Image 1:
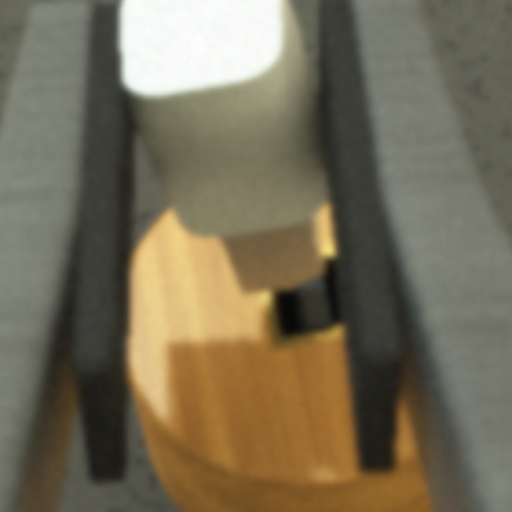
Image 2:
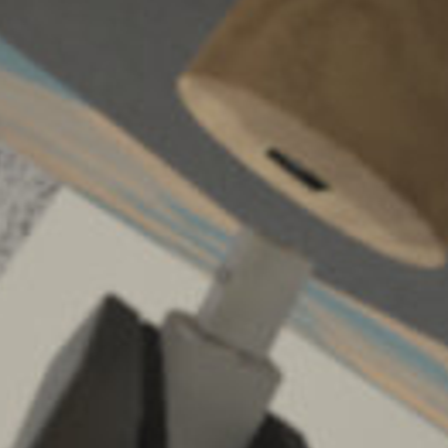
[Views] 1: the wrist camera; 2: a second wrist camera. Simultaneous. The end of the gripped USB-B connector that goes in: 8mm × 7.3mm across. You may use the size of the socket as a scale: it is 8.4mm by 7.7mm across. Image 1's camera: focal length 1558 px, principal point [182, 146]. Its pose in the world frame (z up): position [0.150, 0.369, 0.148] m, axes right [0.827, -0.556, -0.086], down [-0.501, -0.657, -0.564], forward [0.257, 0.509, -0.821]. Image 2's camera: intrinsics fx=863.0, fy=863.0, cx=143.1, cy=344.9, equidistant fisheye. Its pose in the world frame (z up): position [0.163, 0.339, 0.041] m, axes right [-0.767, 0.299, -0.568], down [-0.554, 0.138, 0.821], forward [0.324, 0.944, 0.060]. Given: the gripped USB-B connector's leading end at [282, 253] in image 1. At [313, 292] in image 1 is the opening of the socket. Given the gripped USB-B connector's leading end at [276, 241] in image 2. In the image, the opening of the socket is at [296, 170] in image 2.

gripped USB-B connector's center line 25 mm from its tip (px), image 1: [214, 65]
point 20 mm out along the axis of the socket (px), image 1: [309, 173]
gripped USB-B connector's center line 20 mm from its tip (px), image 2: [193, 402]
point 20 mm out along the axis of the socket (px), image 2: [191, 323]
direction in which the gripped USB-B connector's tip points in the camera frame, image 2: [0.44, -0.88, -0.20]
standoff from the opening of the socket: 8 mm
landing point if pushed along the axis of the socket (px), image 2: [315, 184]
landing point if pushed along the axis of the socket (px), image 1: [285, 294]

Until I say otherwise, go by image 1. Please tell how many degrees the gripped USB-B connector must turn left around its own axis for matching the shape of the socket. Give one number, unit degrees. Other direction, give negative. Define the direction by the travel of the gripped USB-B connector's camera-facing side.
-7

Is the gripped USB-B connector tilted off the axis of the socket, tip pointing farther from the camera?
no

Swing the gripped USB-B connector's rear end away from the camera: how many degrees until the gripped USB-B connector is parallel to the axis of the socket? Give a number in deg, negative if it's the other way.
-6

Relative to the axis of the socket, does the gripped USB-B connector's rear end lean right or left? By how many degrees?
left, 10 degrees

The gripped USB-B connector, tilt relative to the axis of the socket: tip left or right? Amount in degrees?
right, 10 degrees

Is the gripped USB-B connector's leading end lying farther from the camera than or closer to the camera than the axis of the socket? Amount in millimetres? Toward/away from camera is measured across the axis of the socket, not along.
0 mm
